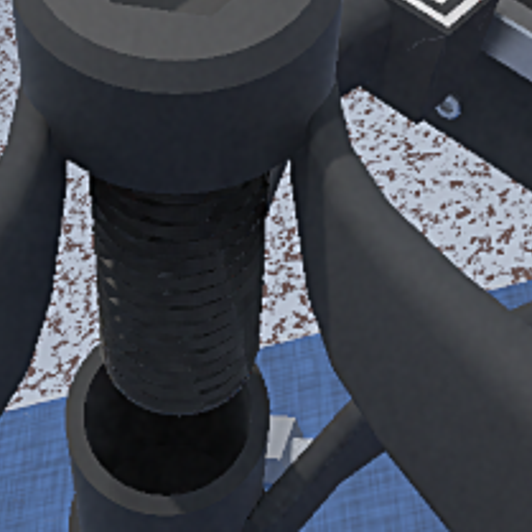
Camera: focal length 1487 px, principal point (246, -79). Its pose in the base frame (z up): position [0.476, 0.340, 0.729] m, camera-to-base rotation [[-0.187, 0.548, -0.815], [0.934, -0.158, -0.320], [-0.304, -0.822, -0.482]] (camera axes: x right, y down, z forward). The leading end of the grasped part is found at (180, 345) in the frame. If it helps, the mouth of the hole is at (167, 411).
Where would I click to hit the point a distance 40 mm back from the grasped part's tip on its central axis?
(178, 88)
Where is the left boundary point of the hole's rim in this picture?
(83, 413)
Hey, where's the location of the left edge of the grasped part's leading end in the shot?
(107, 347)
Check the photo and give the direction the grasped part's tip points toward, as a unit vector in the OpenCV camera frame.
[-0.03, 0.72, 0.70]
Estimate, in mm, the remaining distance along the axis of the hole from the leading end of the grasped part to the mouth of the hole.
7 mm
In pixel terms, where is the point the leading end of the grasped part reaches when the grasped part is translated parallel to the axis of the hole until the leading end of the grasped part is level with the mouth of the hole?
(180, 377)
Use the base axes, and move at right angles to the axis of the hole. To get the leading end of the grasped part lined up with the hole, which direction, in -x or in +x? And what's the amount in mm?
+x, 4 mm
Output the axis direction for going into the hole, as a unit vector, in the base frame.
[-0.25, -0.38, -0.89]
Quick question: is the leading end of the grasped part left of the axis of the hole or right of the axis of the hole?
Right
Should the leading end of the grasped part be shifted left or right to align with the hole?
Left
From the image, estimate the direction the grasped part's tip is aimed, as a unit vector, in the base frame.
[-0.17, -0.36, -0.92]
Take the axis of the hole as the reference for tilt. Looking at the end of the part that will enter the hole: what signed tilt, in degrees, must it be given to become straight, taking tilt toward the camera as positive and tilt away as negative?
-5°
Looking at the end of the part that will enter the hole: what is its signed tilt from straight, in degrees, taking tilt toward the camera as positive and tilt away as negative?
5°
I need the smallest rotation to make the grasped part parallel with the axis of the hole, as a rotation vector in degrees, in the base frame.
[-1, 4, -1]
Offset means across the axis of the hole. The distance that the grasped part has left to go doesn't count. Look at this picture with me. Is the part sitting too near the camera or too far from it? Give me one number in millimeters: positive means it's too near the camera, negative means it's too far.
-4 mm
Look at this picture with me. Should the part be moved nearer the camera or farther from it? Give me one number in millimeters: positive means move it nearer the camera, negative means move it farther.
+4 mm
